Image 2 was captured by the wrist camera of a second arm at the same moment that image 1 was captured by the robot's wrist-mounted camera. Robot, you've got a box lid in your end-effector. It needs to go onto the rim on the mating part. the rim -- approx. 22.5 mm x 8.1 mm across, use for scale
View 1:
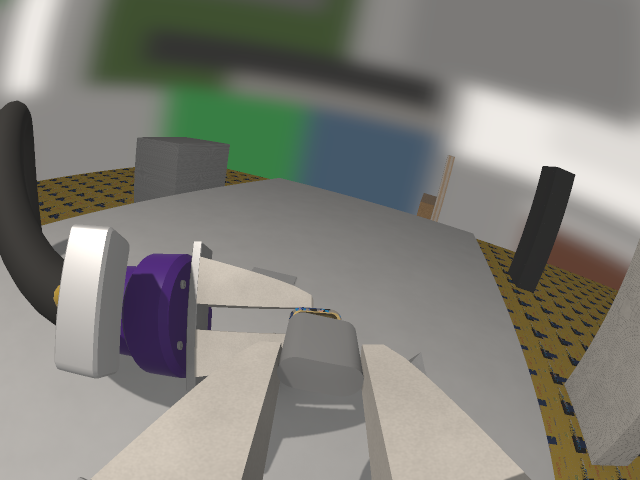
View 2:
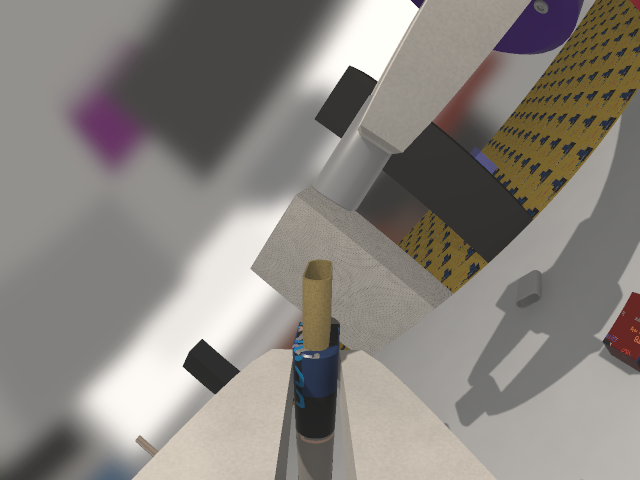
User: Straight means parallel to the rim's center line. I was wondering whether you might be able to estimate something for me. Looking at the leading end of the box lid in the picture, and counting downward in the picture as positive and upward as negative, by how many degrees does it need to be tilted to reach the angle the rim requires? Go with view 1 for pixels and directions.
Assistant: +31°

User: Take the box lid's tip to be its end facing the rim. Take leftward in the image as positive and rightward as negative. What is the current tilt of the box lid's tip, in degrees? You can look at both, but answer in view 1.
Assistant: -3°

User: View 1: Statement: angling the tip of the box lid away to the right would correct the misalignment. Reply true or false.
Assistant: false

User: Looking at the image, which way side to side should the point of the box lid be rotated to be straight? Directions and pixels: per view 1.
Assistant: Left

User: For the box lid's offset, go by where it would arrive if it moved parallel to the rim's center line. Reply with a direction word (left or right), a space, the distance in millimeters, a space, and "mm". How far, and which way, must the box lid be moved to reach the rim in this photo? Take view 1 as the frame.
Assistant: left 2 mm

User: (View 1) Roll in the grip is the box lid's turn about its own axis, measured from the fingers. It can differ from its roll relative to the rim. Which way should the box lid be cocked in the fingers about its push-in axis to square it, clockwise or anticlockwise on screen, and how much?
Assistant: anticlockwise, 12°

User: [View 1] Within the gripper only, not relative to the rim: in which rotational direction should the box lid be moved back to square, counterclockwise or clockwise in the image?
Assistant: Counterclockwise

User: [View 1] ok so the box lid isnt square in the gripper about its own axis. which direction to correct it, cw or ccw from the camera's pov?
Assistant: ccw

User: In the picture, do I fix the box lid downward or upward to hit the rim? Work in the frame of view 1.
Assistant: Fix it upward in the picture.

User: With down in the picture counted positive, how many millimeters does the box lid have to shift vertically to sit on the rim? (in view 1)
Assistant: -5 mm

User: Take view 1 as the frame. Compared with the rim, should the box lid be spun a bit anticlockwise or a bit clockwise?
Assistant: anticlockwise

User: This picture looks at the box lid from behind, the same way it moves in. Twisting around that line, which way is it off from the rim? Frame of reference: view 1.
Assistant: Clockwise.
